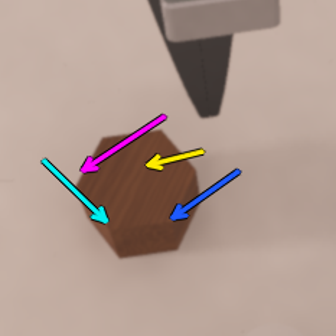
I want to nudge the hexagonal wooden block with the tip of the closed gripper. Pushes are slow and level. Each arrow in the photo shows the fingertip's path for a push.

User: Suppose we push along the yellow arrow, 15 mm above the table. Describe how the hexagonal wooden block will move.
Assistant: It slides, and turns counterclockwise by about 25° (seen from above).
